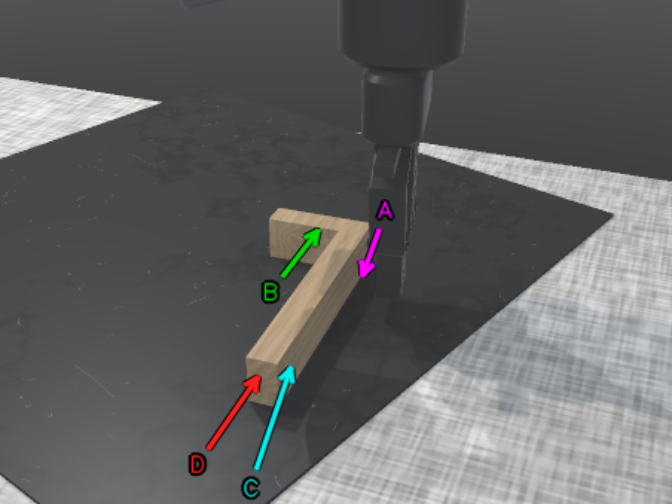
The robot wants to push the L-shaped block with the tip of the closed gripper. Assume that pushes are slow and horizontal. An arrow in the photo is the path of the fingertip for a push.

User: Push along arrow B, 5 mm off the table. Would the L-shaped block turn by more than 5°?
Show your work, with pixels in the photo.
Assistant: The push goes from (283, 275) to (317, 231).
In the photo, it goes mostly up.
The center of mass is at (314, 286). Projected to the push's height, it's at (314, 298).
The push's line passes left of the center of mass.
Pushing up, left of the center of mass, turns it clockwise.
Answer: Yes
